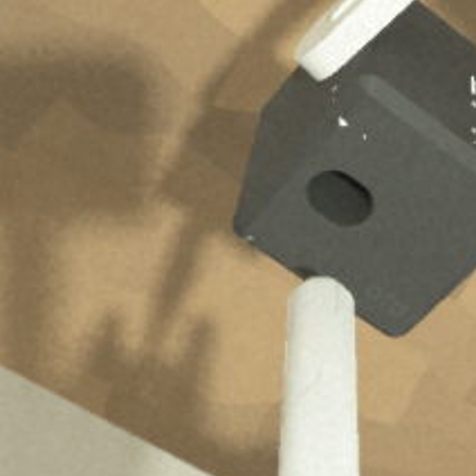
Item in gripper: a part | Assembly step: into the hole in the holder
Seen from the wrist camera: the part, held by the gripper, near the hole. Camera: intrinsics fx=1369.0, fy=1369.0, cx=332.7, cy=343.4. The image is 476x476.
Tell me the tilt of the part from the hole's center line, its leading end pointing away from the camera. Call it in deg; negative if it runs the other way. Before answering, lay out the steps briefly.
If it were straight, the part would be seen about 35° from end-on
It's seen about 30° from end-on
Its back end leans 35 - 30 = 5° closer to the camera, so its leading end points farther from the camera
Final answer: 5
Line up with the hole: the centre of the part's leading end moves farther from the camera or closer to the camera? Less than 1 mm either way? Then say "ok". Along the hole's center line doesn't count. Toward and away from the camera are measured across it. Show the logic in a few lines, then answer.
Leading end at x=320, y=289, hole at x=340, y=198
Gap along the axis ≈ 16.8 mm
Pushed straight in, it lands at x=330, y=223
Its miss has a component of 25.7 px farther from the camera
Scale that way ≈ 5.9 px/mm
Offset = 25.7 / 5.9 = 4.4 mm
Final answer: Closer
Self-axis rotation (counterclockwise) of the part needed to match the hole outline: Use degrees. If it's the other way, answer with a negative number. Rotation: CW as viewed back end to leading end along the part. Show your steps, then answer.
Across its leading end, its midline runs from x=301, y=289 to x=340, y=289
Matched to the hole, that would run from x=305, y=279 to x=336, y=299
So it's rolled about 37° counterclockwise
Final answer: -37
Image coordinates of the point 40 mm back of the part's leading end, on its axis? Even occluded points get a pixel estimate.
x=318, y=468
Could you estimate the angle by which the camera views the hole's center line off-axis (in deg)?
32°
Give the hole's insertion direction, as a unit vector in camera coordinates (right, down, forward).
[0.08, -0.61, 0.79]
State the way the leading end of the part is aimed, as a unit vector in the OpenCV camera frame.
[0.00, -0.53, 0.85]
